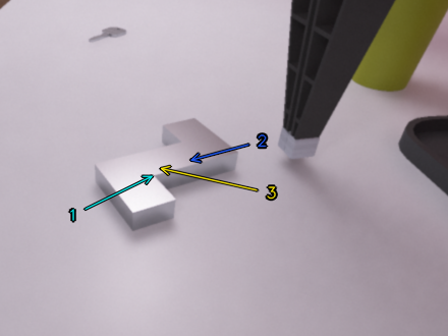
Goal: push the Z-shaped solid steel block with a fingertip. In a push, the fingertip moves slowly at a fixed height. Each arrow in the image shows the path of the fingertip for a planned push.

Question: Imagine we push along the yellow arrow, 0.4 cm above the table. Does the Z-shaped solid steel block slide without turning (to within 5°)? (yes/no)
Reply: no
